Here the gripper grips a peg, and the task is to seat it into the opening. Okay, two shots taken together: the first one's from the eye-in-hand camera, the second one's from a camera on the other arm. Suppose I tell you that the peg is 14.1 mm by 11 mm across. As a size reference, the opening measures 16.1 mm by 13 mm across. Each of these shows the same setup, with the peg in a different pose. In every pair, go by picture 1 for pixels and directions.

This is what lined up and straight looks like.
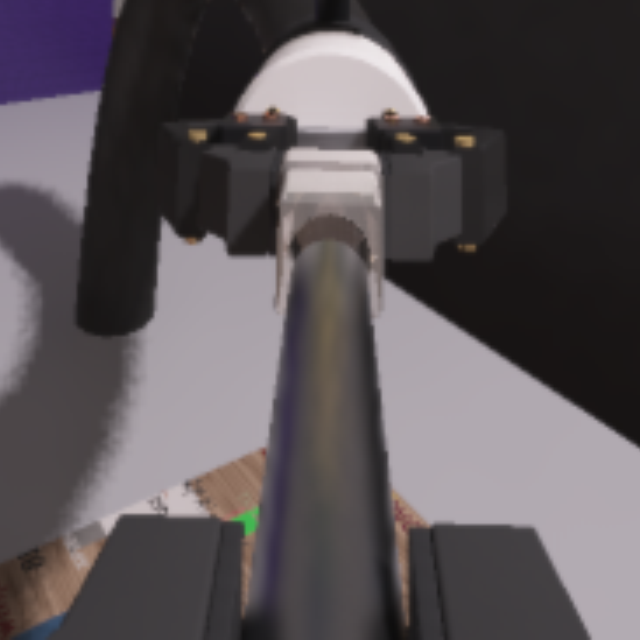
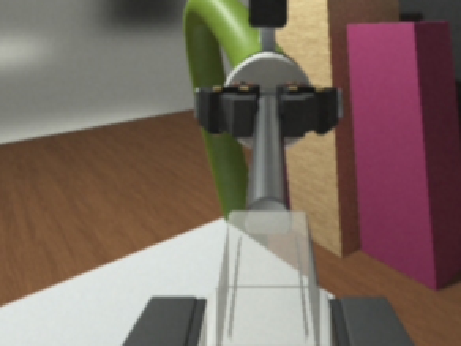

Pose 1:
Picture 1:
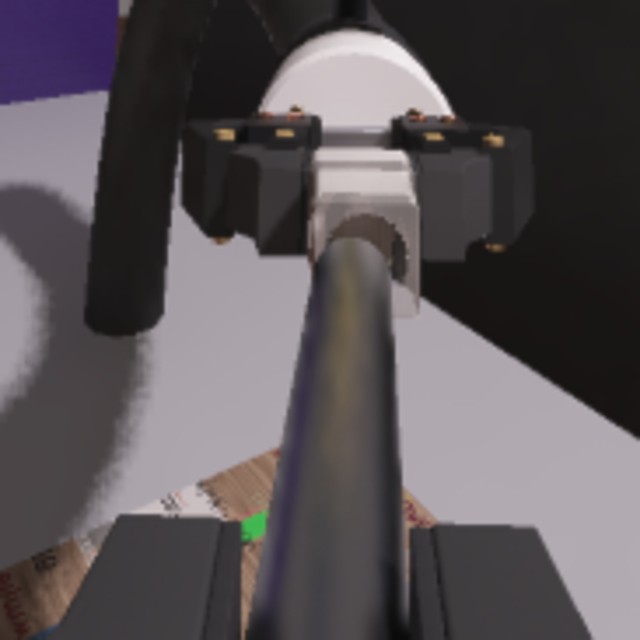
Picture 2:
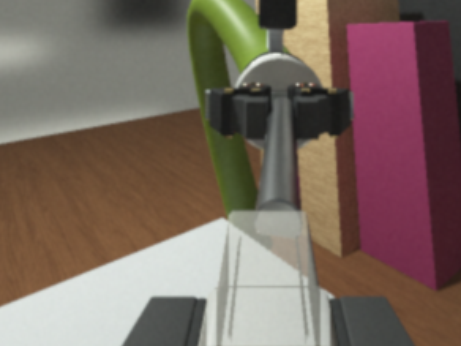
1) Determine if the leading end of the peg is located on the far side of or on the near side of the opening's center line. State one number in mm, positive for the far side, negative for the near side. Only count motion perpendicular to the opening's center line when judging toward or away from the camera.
-0.3

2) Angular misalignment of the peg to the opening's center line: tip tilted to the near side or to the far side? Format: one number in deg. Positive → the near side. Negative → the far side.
0

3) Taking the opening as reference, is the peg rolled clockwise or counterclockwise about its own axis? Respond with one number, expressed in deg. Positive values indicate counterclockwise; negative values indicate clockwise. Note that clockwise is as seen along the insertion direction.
7

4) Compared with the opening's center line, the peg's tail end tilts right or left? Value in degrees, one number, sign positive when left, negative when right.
3

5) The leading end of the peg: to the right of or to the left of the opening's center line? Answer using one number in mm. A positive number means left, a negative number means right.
2.9
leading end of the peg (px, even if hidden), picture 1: (351, 278)
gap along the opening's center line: 10.0 mm

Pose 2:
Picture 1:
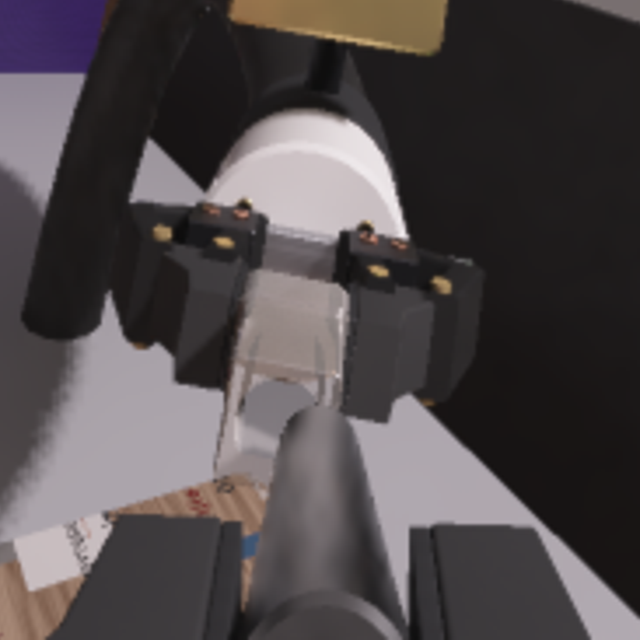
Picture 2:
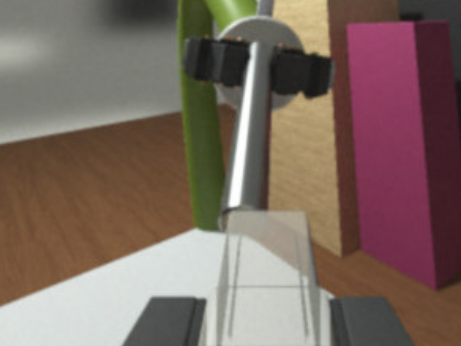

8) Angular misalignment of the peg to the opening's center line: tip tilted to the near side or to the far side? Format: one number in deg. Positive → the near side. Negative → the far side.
-19

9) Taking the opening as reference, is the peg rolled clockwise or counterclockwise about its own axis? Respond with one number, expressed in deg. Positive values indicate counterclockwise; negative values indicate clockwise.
9

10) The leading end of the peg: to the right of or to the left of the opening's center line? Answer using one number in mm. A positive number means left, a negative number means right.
-7.3
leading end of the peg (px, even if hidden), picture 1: (318, 455)
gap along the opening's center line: 7.8 mm
